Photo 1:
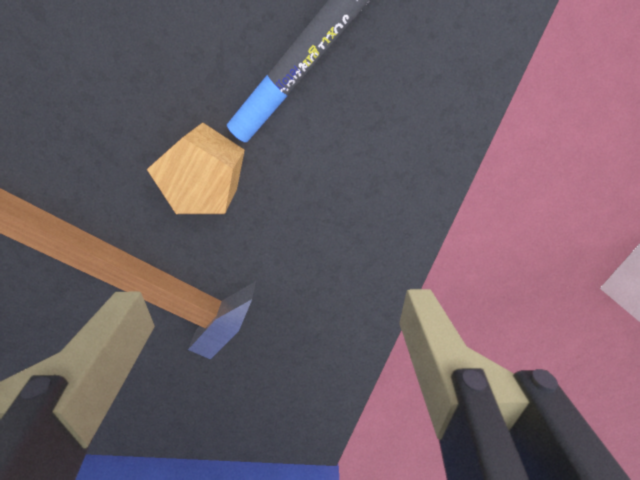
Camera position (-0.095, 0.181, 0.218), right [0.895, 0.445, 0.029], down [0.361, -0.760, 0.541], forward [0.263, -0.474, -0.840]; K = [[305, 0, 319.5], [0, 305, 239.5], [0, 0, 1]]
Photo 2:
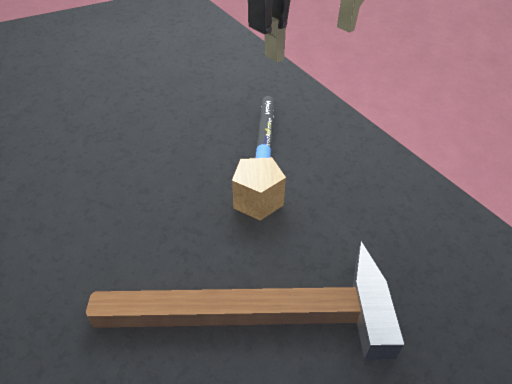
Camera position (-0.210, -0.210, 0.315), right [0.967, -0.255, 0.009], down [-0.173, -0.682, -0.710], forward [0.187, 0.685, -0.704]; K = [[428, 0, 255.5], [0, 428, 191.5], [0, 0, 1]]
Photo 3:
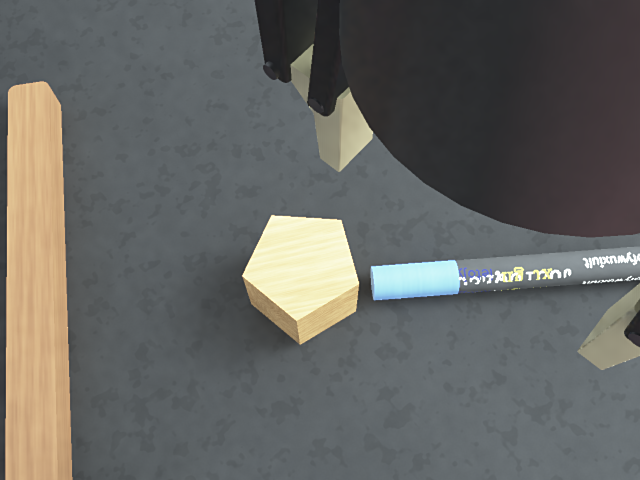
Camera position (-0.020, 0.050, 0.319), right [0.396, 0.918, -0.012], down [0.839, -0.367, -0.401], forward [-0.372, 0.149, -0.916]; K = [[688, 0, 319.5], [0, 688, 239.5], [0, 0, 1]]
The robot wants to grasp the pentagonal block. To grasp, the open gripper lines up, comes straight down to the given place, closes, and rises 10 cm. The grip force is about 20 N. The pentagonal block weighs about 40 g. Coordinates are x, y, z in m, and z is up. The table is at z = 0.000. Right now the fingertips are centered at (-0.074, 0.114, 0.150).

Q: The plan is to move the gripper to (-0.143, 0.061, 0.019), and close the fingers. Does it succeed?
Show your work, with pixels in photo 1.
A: Open fingertips: (114, 190) and (229, 190)
Their height above the table: 0.019 m
Way in: a finger hits the pentagonal block at (221, 192).
Answer: No
